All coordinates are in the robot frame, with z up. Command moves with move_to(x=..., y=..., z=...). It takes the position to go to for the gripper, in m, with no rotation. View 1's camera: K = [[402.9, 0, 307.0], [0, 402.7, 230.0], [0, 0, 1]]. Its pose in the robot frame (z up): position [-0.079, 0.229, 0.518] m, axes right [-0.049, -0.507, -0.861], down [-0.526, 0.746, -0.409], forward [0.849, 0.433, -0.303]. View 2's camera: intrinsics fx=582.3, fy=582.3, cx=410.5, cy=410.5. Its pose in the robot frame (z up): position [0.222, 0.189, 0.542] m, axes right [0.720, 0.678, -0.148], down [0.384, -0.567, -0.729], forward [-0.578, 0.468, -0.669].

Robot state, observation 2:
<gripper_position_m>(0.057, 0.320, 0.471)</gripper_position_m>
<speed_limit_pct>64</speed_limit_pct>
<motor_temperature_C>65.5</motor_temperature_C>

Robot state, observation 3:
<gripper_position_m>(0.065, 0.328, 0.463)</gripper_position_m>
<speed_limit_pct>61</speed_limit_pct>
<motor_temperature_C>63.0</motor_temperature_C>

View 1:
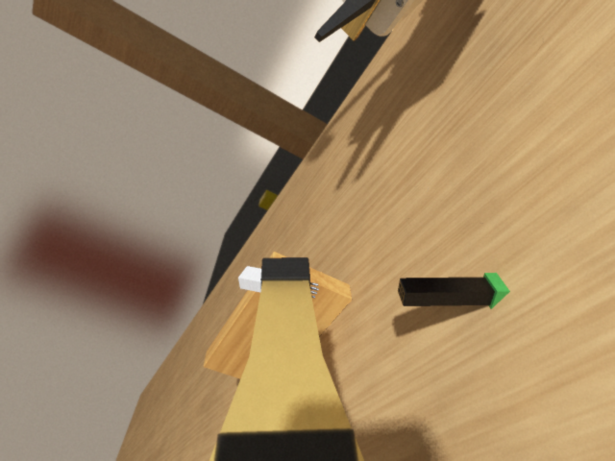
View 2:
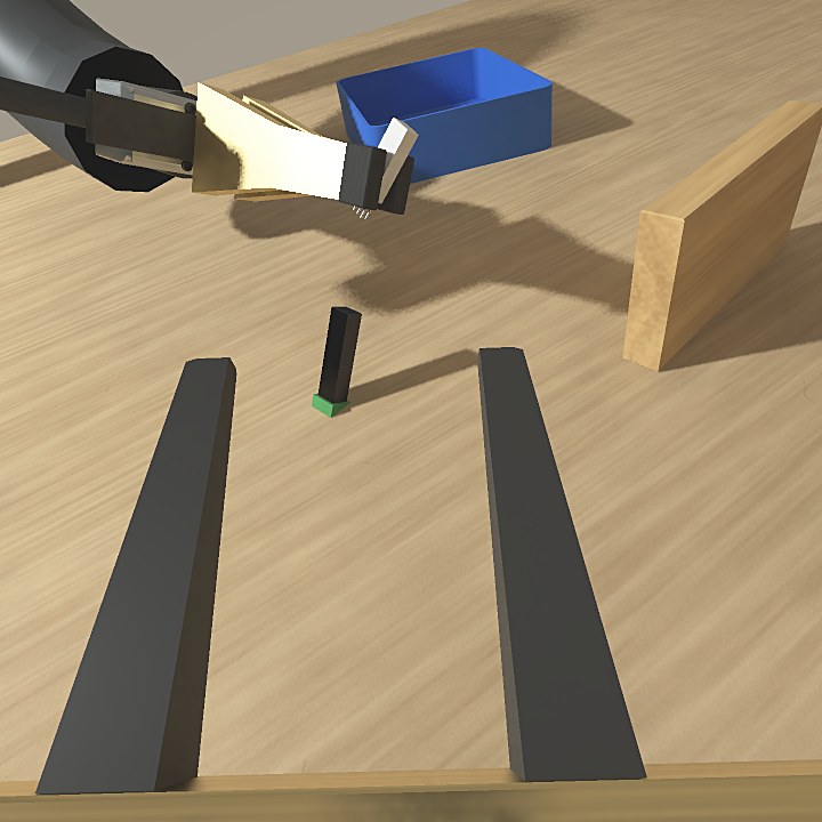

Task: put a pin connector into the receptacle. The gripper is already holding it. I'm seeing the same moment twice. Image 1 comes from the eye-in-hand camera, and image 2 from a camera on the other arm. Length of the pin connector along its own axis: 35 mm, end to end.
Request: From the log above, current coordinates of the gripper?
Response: (0.065, 0.328, 0.463)

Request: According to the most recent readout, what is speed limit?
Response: 61%
